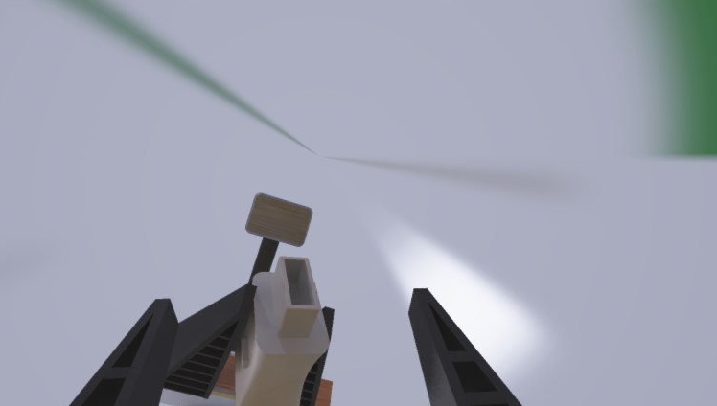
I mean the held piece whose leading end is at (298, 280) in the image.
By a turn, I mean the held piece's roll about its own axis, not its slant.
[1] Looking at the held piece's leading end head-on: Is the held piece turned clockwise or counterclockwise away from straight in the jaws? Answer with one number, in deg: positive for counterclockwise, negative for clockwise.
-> 13.6

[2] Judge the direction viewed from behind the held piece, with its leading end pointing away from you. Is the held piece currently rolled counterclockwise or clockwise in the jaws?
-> Clockwise

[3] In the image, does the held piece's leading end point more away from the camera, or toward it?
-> Toward

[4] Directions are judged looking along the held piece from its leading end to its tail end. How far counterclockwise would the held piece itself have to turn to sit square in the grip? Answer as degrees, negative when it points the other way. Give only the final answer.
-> -13.6
